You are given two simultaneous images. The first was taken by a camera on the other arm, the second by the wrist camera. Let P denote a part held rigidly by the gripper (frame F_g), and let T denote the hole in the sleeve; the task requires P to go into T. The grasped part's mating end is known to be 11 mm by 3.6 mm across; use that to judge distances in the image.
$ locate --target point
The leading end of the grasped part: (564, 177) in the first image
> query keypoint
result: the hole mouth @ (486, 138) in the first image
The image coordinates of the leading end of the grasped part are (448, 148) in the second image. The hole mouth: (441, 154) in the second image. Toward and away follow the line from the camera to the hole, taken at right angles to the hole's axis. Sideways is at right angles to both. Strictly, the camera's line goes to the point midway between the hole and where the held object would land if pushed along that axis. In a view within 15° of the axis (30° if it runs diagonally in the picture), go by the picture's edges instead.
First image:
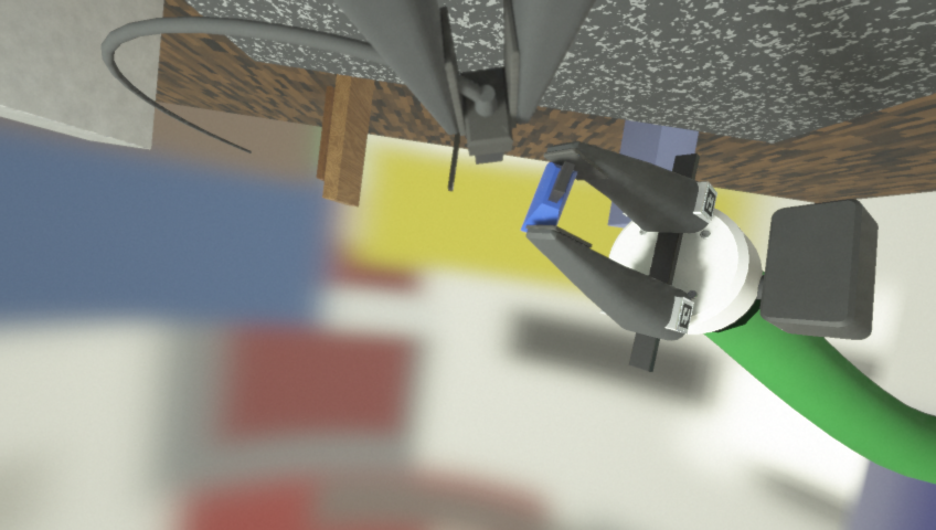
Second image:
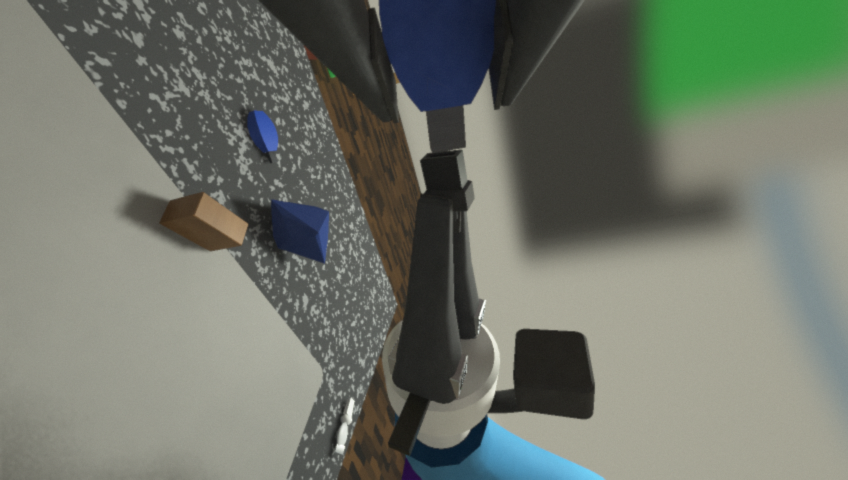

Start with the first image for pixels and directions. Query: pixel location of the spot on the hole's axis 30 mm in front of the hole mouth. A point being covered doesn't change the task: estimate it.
(486, 164)

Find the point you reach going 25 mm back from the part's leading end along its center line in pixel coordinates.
(551, 197)

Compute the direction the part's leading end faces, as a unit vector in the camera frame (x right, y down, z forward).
[-0.05, -0.09, -0.99]

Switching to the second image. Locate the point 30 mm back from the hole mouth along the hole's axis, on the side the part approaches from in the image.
(425, 74)

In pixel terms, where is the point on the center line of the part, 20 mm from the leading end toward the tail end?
(441, 80)

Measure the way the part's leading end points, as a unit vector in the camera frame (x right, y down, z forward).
[0.13, 0.84, 0.52]

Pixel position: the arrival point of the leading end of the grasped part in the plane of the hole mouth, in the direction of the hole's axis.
(453, 176)

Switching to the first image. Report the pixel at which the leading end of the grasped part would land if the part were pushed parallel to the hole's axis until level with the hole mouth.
(571, 169)

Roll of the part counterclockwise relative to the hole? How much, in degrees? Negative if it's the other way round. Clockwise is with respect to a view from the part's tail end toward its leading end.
28

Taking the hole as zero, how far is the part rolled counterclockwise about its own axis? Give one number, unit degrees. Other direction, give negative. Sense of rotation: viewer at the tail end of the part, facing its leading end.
28

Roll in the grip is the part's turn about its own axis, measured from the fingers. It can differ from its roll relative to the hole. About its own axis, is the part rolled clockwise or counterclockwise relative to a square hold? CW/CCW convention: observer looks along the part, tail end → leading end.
Counterclockwise

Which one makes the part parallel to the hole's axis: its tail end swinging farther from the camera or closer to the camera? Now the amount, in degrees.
5° farther

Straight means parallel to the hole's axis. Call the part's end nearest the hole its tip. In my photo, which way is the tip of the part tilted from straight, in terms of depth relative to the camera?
Away from the camera

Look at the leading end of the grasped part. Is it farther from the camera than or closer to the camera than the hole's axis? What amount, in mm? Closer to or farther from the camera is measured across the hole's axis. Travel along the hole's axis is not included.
0.5 mm closer

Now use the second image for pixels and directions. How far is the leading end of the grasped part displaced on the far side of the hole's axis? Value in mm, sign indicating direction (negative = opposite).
-28.3

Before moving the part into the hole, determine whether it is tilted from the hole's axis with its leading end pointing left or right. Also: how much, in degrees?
5° left
